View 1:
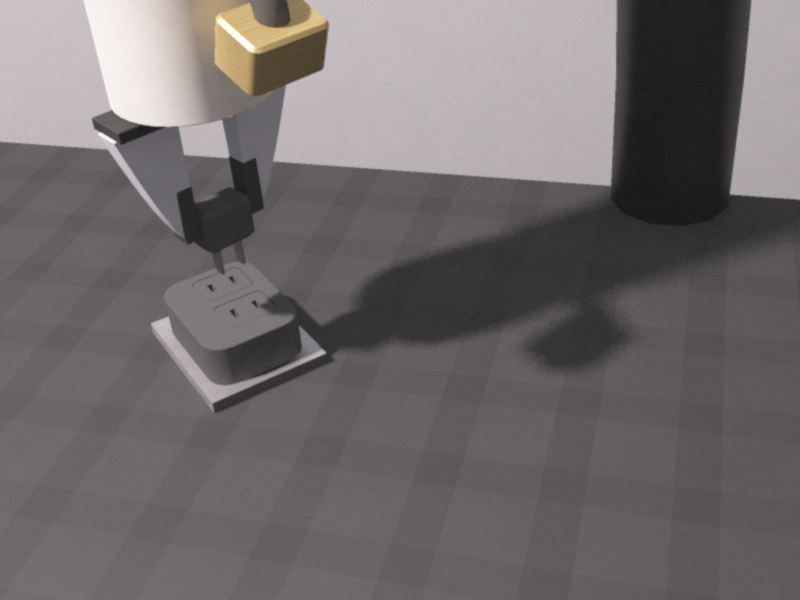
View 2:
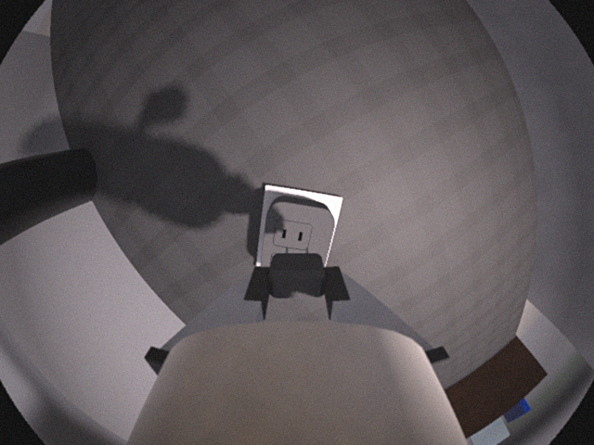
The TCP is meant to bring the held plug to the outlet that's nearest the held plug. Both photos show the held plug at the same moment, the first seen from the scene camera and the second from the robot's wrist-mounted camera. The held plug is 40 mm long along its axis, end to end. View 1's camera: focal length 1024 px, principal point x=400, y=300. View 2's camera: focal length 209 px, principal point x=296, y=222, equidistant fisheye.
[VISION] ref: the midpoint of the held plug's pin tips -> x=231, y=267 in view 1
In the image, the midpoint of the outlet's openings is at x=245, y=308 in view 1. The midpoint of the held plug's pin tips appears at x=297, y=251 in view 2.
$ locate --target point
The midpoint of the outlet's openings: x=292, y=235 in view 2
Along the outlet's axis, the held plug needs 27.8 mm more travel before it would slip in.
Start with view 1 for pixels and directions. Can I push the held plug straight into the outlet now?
No. Roll the held plug 10 degrees clockwise, as seen from its tail end. Shift the held plug 3 mm to the right and 2 mm away from the viewer. Then push it straight in.
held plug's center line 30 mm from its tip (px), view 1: x=221, y=216
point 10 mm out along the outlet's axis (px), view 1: x=242, y=293
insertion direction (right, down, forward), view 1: [0.07, 0.81, 0.58]
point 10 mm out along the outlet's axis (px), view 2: x=292, y=240
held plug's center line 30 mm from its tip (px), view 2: x=297, y=277
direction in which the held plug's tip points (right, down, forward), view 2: [0.00, -0.32, 0.95]
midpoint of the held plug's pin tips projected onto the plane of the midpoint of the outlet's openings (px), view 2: x=297, y=235
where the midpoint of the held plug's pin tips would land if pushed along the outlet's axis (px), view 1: x=239, y=311
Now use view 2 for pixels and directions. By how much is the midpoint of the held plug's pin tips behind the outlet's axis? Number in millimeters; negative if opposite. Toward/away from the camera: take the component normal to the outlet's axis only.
0
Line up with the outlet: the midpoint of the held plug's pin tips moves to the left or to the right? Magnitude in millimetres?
left, 4 mm
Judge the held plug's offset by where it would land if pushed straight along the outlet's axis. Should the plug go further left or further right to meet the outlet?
left
